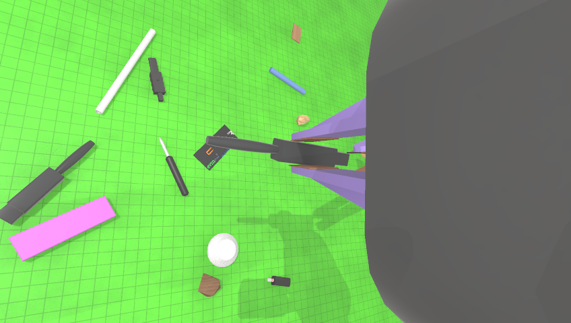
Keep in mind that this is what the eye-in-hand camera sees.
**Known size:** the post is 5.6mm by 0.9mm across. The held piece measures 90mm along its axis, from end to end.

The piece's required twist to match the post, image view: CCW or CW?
CCW

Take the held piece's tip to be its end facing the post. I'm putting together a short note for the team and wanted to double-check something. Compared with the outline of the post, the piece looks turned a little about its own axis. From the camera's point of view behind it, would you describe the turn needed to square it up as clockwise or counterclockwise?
Counterclockwise

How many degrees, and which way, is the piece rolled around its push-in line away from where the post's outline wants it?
9° clockwise.

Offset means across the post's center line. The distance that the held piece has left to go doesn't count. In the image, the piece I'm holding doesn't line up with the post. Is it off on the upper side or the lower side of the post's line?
lower

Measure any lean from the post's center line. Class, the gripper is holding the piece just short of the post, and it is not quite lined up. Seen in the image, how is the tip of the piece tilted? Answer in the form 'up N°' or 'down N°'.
down 6°

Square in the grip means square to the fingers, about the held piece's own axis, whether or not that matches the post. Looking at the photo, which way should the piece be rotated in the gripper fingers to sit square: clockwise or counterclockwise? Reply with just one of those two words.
counterclockwise

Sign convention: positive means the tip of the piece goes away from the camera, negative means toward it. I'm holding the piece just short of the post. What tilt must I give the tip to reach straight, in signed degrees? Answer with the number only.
9
